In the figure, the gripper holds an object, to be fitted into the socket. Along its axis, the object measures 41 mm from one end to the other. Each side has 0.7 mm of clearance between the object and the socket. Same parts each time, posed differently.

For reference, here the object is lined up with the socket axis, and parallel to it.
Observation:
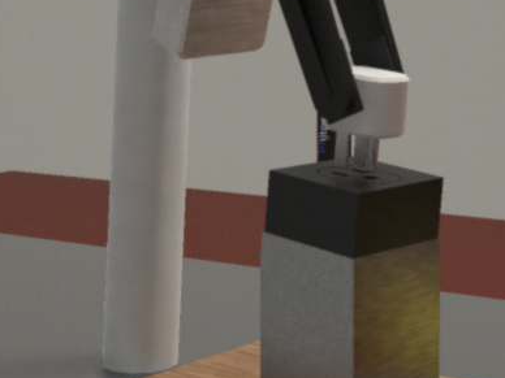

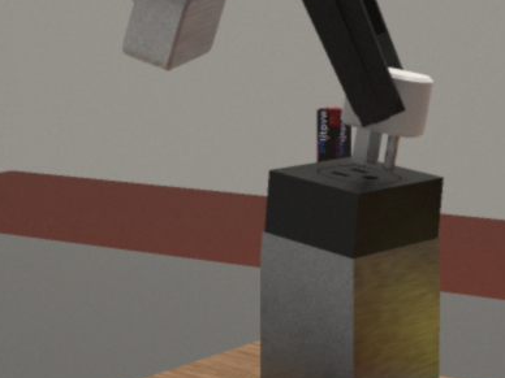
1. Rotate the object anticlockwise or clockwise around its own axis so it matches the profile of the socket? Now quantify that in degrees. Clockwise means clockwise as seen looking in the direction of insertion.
Clockwise, 15°
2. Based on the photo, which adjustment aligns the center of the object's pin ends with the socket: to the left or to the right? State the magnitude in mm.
Left, 6.3 mm
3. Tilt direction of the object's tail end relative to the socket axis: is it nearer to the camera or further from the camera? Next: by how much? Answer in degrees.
Further, 3°
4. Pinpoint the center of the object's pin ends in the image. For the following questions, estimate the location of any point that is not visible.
(375, 166)
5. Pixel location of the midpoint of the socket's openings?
(359, 174)

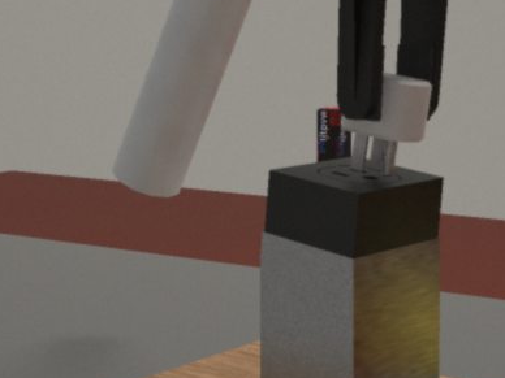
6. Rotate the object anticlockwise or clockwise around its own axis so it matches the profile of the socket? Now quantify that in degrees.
0°
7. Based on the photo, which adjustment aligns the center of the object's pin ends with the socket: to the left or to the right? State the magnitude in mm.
Left, 6.8 mm
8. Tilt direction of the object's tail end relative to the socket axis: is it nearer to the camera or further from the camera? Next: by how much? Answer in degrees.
Further, 4°
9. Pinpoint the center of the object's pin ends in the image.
(375, 173)
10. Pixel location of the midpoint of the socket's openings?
(359, 174)

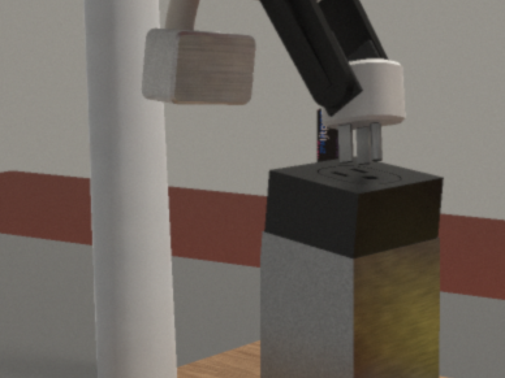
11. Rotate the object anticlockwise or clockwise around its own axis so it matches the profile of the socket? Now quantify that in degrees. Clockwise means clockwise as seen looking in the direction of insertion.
Clockwise, 3°
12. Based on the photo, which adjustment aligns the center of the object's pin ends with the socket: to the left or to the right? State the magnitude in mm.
Left, 2.2 mm
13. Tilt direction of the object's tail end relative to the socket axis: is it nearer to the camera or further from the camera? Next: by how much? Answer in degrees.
Further, 18°
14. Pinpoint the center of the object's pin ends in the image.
(365, 162)
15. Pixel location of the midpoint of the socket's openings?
(359, 174)

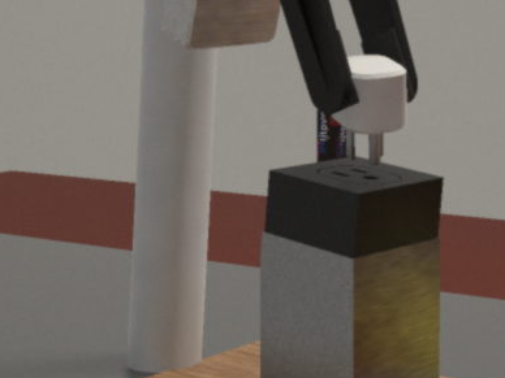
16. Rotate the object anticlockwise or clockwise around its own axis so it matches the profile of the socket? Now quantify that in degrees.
Anticlockwise, 30°
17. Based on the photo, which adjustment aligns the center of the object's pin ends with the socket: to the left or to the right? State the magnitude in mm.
Left, 3.7 mm
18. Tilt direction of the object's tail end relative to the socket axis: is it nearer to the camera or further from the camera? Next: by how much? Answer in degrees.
Nearer, 7°
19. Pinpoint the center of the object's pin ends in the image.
(369, 159)
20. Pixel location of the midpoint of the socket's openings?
(359, 174)

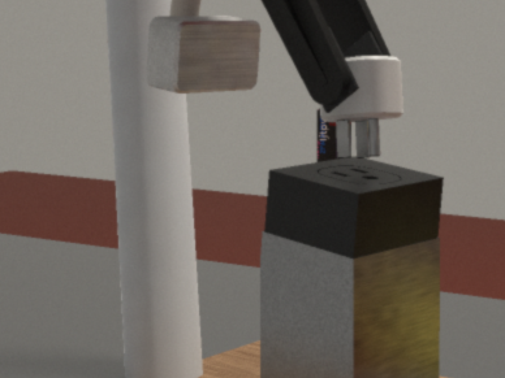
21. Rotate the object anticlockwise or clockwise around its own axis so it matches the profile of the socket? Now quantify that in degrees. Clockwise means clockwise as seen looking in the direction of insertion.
0°
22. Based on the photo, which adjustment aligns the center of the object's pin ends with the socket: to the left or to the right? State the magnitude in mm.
Left, 1.2 mm
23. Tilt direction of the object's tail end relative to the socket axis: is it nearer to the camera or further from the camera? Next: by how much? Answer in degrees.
Further, 13°
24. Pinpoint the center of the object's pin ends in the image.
(363, 157)
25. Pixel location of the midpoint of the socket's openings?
(359, 174)

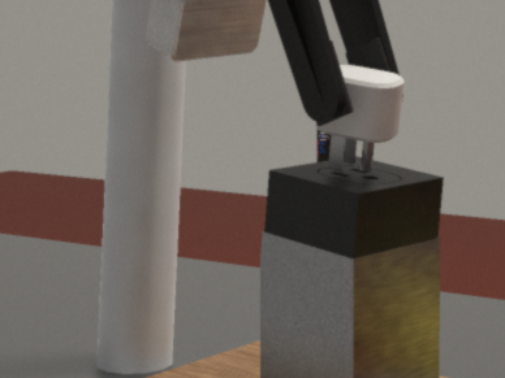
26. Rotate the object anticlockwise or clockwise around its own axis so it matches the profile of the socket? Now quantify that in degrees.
Clockwise, 17°
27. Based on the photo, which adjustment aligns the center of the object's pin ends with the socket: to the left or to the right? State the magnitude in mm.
Right, 2.9 mm
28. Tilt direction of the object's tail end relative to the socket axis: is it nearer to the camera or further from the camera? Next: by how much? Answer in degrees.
Nearer, 5°
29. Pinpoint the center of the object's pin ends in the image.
(352, 168)
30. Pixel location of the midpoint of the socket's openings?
(359, 174)

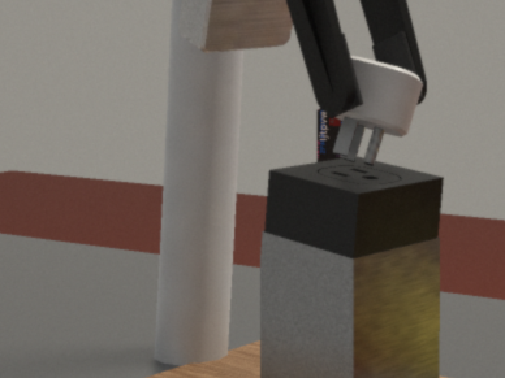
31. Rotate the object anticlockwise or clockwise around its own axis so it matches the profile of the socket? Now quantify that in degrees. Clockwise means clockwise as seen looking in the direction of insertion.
Clockwise, 21°
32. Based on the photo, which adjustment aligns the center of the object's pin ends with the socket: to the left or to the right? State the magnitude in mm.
Right, 2.3 mm
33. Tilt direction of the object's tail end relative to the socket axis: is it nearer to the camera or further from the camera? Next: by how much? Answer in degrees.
Further, 17°
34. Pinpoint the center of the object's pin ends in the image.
(355, 160)
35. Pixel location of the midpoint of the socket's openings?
(359, 174)
